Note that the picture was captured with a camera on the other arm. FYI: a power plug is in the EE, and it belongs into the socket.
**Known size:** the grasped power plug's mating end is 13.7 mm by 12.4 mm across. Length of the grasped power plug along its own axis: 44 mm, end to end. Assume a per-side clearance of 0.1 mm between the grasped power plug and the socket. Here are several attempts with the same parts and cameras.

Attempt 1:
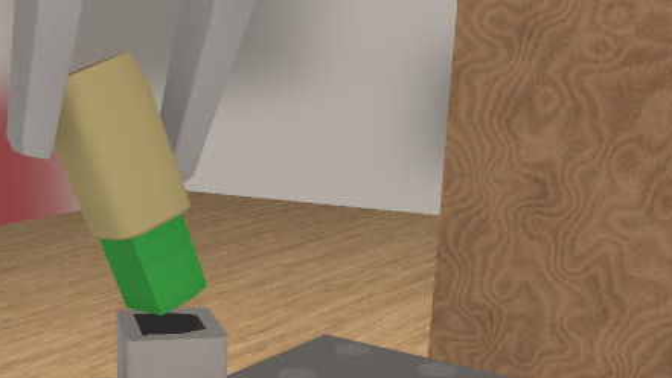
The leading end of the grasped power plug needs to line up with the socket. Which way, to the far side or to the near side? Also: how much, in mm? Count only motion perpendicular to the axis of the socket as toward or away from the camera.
0.0 mm

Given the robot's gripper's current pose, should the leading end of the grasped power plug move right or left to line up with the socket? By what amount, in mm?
0.1 mm right

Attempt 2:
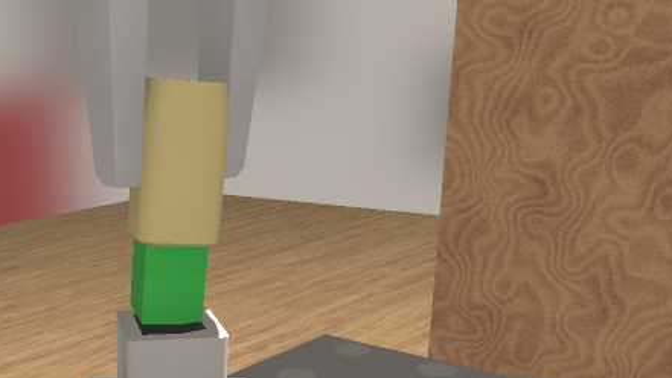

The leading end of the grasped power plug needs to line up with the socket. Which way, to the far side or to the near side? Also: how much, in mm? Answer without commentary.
3.7 mm to the near side

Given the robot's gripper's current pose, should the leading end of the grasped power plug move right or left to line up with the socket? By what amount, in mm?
0.7 mm right

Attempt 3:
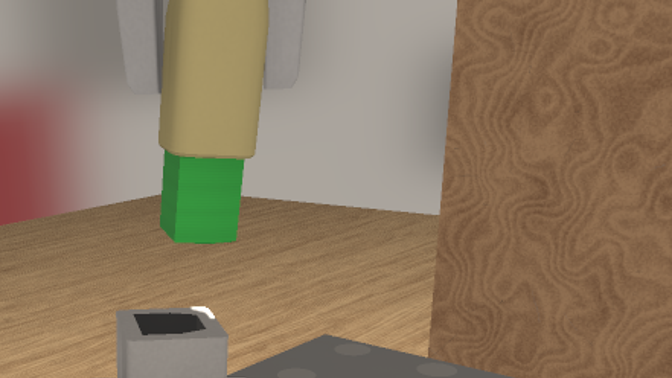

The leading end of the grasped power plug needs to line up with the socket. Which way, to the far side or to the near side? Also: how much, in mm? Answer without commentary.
3.4 mm to the near side

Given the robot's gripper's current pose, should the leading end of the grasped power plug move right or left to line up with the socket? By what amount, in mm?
5.2 mm left

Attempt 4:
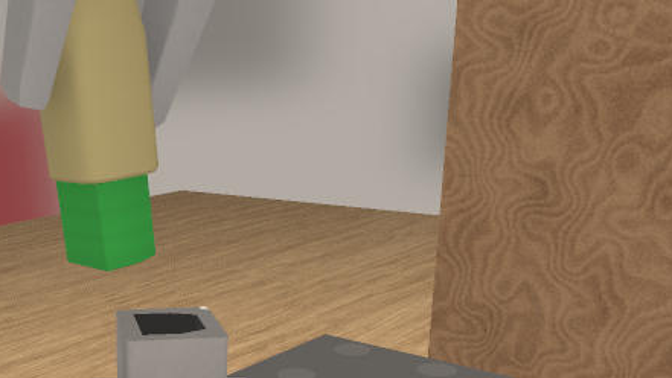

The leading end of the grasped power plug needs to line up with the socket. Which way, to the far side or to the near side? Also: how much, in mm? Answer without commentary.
1.3 mm to the far side

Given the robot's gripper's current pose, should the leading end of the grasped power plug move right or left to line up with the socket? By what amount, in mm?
10.6 mm right

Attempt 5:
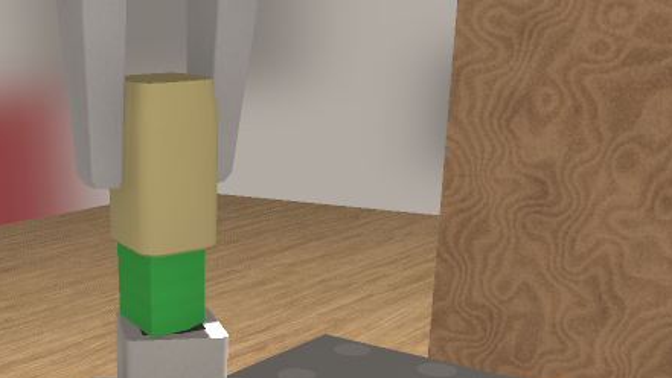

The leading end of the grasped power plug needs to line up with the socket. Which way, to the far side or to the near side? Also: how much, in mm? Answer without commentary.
1.8 mm to the far side

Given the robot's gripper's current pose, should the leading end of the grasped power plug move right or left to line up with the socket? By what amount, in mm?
1.1 mm right

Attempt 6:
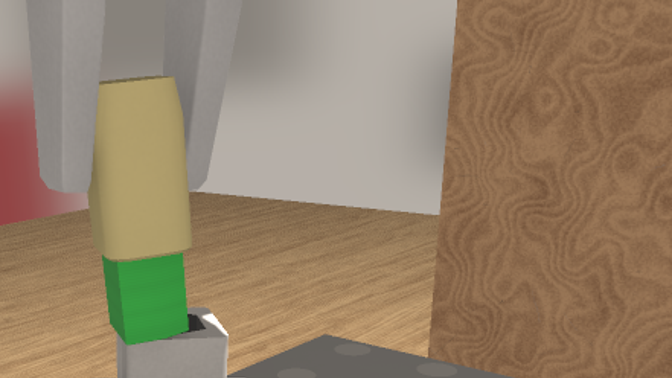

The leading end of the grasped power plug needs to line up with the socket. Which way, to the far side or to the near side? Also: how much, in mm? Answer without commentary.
6.6 mm to the far side

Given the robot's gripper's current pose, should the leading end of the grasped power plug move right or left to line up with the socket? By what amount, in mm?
3.8 mm right

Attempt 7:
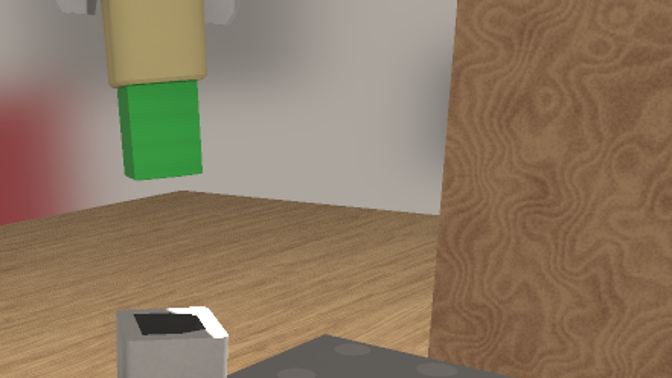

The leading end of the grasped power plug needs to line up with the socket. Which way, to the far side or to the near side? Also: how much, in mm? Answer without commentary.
1.6 mm to the far side

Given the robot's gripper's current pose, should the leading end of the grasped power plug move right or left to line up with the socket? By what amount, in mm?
1.4 mm right

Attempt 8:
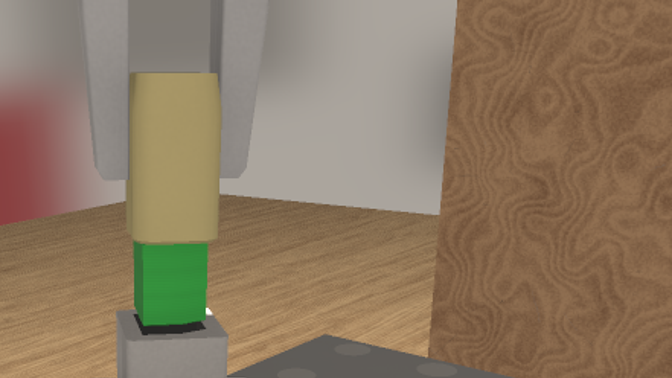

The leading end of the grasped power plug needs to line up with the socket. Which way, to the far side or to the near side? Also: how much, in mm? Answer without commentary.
0.0 mm

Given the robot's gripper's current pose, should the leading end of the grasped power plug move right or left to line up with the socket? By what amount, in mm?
0.0 mm
